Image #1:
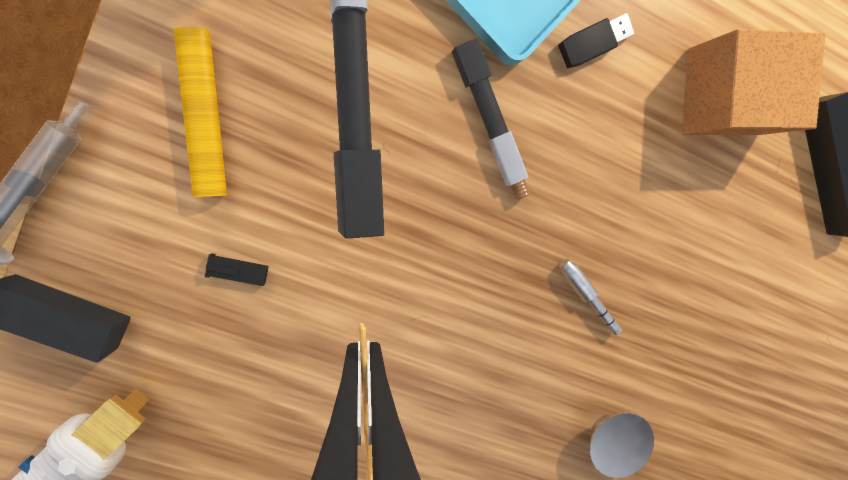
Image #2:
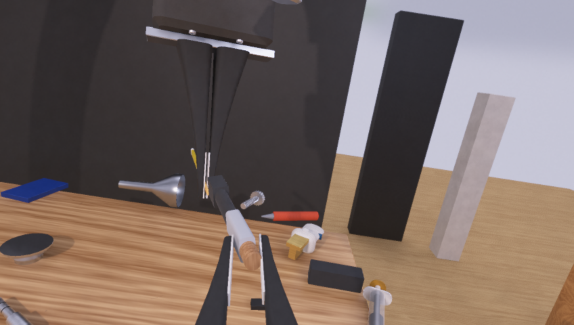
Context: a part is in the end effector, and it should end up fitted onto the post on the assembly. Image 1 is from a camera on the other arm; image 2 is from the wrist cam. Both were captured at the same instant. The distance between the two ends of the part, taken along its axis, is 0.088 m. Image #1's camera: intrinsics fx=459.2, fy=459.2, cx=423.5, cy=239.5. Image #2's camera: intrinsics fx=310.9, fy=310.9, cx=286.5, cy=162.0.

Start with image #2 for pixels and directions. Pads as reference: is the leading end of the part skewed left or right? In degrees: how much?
left, 15°
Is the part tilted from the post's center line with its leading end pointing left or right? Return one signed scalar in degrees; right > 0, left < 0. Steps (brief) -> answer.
Leading end at (215, 185)
50 mm back along its center line: (232, 220)
If it were straight, that would be at (231, 222)
The difference has a component of 1.5 px right
At about 1.99 px/mm, that's 1.5 / 1.99 = 0.8 mm
Its tail end leans asin(0.8 / 50) = 1° that way, so its leading end points left
Answer: -1
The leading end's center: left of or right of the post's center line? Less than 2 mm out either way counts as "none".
right
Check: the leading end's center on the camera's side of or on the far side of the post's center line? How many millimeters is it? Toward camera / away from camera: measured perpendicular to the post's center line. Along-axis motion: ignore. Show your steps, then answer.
Image #2: leading end at (215, 185), post at (207, 192)
Image #1: leading end at (360, 233), post at (362, 325)
Let g be the gap along the axis, d the offset away from image #2's camera, and s the offset to the right in image #2
s ≈ 6.6 mm
In image #2 it looks -2.6 mm out along the axis: 0.43 g + 0.9 d - 0.03 s = -2.6
In image #1 it looks 22.3 mm out along the axis: 0.95 g + 0.28 d - 0.12 s = 22.3
Solving: g = 29.2 mm, d = -16.6 mm
Answer: camera's side, 16.6 mm
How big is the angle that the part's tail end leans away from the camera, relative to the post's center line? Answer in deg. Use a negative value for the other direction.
-1
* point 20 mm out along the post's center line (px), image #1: (359, 258)
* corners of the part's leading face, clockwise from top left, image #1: (337, 231), (374, 229), (385, 236), (344, 239)
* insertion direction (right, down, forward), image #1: [0.03, 0.99, 0.13]
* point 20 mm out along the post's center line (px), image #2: (212, 203)
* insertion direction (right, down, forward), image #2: [-0.37, -0.31, 0.87]
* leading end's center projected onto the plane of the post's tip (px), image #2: (208, 170)
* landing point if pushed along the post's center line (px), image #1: (365, 346)
